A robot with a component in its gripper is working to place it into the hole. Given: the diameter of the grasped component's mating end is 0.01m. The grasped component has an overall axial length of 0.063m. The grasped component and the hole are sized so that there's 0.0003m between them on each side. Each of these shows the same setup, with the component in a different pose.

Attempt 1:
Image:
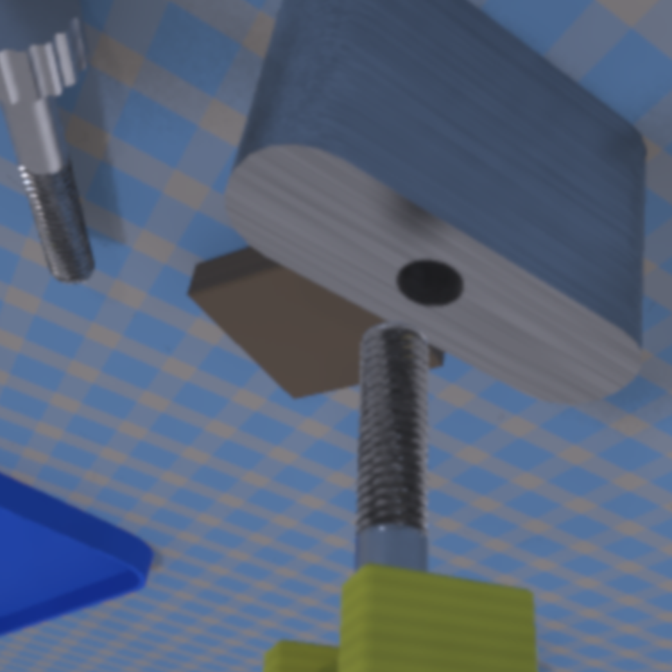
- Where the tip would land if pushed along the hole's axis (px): [406, 273]
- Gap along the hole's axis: 12.7 mm

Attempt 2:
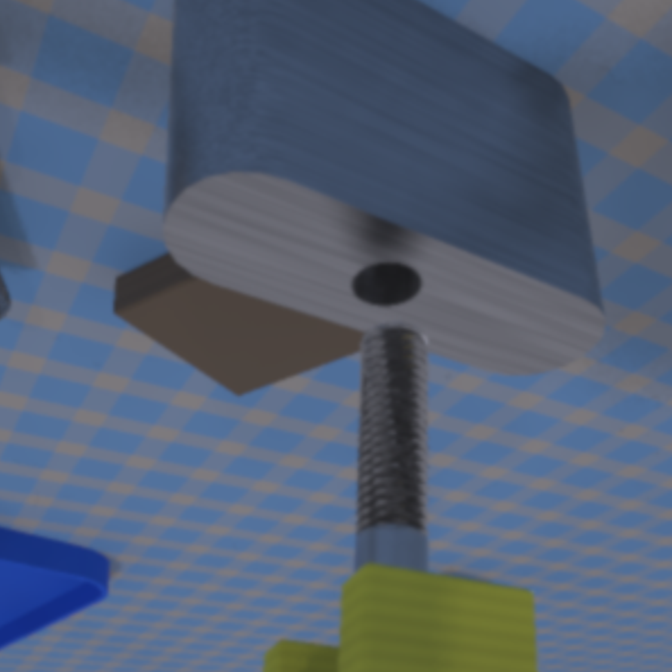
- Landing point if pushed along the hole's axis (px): [391, 290]
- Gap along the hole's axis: 8.9 mm

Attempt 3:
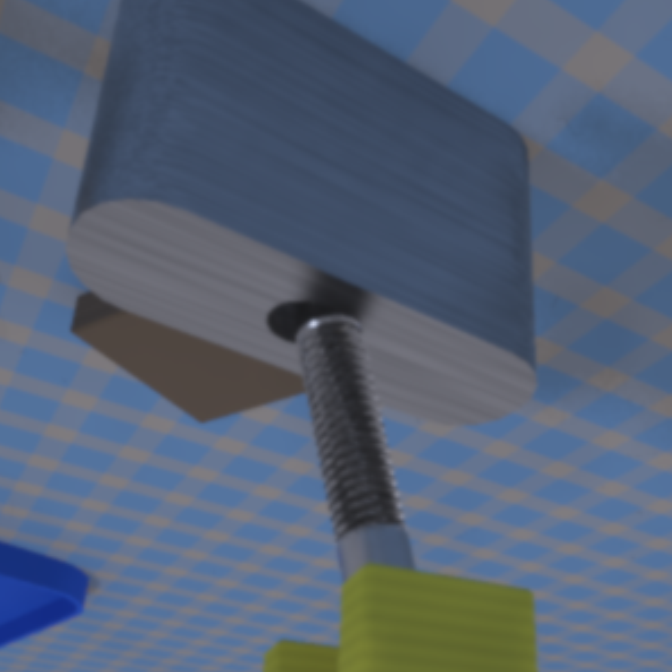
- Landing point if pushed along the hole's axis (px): [329, 322]
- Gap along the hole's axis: 1.9 mm

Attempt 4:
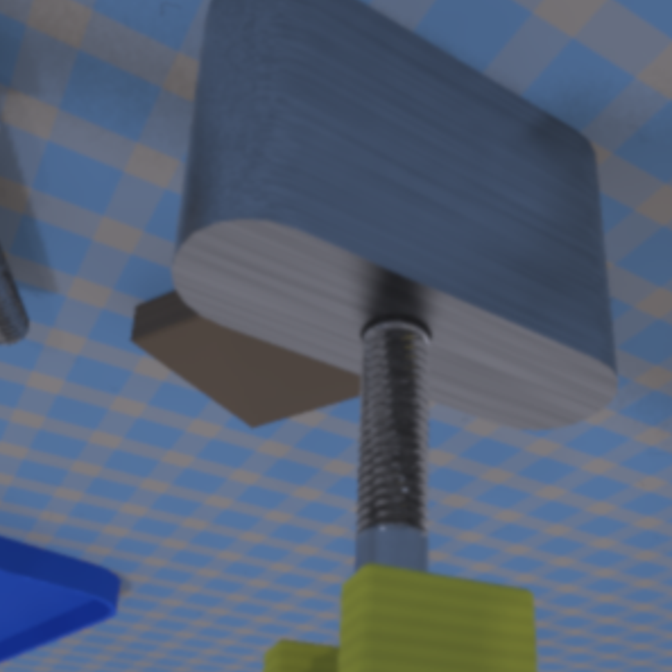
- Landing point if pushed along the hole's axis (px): [395, 335]
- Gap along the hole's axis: 1.0 mm

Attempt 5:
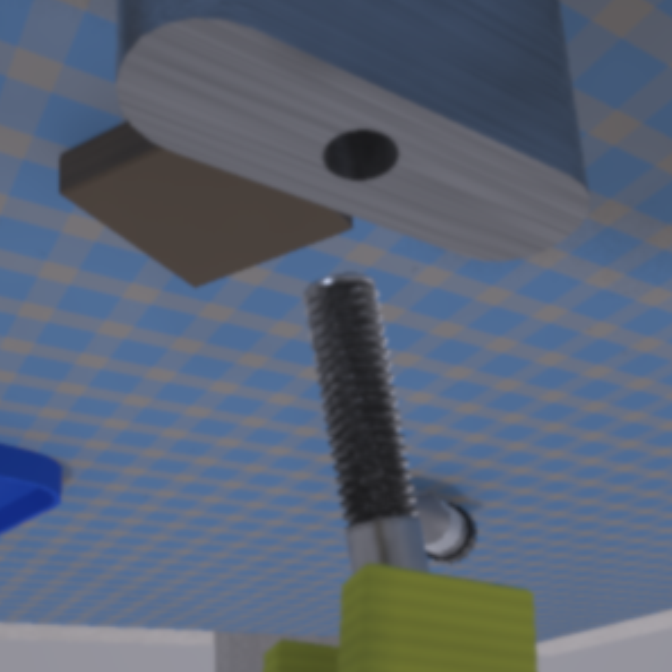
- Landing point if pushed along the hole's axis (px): [329, 151]
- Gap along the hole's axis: 21.0 mm
